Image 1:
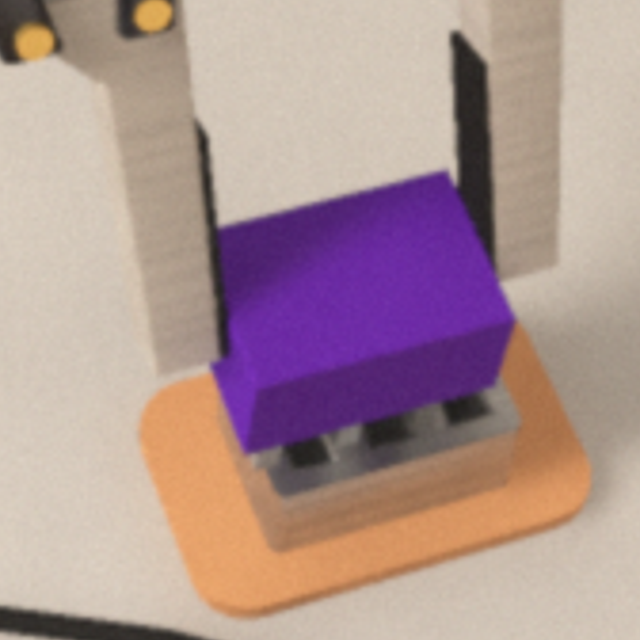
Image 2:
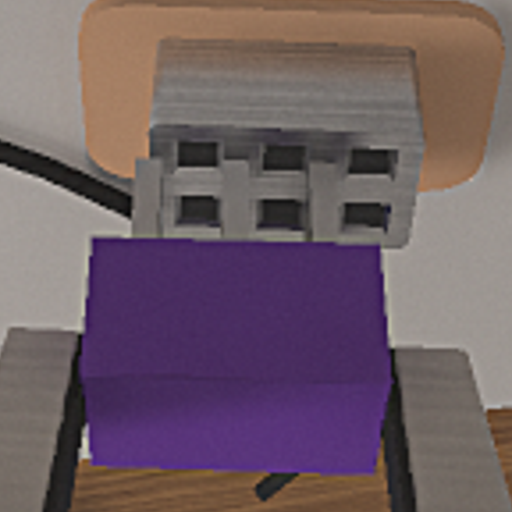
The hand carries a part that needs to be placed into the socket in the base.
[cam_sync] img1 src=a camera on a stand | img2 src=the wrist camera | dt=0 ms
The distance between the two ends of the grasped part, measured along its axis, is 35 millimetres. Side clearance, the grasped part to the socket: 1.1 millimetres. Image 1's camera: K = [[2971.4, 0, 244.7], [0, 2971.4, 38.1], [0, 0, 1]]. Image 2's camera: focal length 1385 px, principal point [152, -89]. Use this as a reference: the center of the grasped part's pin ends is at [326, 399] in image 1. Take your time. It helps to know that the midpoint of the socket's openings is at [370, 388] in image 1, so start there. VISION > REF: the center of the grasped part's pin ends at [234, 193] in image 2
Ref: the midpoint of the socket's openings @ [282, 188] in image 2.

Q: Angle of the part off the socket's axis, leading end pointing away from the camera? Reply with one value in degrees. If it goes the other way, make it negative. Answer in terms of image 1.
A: 2.5

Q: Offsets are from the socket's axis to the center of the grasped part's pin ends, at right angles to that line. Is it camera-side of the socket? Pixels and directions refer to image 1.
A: Yes.

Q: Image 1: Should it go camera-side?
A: No.

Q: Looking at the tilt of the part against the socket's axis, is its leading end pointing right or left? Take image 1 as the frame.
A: left

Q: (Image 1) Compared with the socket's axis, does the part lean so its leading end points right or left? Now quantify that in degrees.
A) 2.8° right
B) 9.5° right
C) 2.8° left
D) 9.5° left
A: C

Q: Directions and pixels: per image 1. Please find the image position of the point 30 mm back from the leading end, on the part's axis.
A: [351, 292]

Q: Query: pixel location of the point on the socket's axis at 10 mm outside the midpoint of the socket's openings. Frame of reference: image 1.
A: [375, 351]

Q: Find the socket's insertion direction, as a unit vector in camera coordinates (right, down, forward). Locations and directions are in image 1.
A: [-0.05, 0.62, 0.78]

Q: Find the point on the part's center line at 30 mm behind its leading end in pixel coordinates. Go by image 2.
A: [233, 391]

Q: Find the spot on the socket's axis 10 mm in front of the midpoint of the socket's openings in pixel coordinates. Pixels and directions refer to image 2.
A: [282, 247]

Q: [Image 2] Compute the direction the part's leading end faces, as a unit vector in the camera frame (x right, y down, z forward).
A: [0.05, -0.70, 0.72]

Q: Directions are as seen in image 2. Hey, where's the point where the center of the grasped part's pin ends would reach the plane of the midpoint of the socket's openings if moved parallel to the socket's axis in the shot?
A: [234, 187]

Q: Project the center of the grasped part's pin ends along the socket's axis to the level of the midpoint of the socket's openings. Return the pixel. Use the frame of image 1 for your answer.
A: [326, 402]
